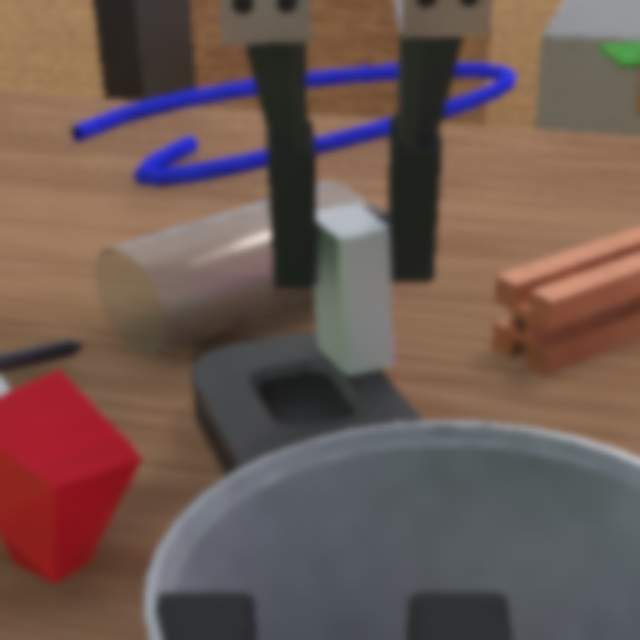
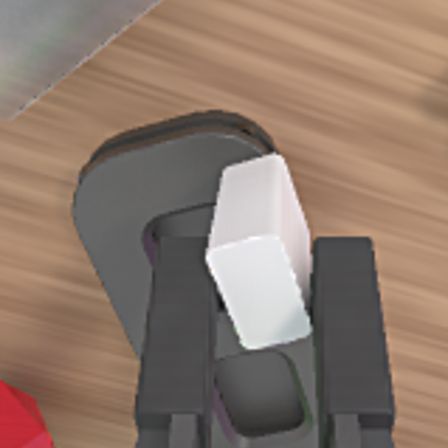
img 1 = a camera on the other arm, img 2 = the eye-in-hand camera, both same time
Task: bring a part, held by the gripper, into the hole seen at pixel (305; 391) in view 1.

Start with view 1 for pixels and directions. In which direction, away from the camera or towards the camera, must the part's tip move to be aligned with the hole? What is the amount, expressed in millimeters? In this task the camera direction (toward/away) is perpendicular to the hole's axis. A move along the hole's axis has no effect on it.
16 mm towards
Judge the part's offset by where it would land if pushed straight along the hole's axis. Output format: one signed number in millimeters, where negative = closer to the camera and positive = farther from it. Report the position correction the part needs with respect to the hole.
-16
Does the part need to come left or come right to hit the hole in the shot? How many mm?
Left, 12 mm
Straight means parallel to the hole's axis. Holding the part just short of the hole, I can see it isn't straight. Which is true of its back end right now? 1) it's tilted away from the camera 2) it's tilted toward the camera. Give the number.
1
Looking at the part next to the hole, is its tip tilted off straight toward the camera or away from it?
Its tip is tilted off toward the camera.
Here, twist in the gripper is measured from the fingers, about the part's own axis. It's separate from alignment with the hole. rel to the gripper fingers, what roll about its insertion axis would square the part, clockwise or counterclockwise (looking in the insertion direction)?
clockwise
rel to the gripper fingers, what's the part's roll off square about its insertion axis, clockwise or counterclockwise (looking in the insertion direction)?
counterclockwise
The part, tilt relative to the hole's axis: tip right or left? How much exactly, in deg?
2° right
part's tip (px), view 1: [355, 355]
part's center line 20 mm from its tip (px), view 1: [351, 273]
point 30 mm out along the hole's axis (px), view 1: [300, 266]
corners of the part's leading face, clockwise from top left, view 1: [315, 344], [363, 334], [397, 366], [347, 377]
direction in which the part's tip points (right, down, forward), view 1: [0.06, 0.83, 0.55]
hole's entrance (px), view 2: [206, 268]
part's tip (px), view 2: [266, 205]
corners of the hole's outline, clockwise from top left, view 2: [144, 227], [229, 206], [265, 307], [186, 325]
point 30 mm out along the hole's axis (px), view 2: [196, 363]
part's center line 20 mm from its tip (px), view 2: [263, 256]
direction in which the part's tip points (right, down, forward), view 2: [0.03, -0.47, 0.88]
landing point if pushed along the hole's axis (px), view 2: [266, 203]
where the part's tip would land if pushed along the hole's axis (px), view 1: [355, 358]
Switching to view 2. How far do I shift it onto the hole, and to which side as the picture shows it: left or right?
11 mm to the left
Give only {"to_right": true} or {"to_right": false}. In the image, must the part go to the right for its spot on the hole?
{"to_right": false}
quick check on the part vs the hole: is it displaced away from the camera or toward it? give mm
toward the camera, 16 mm
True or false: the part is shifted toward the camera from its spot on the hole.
True
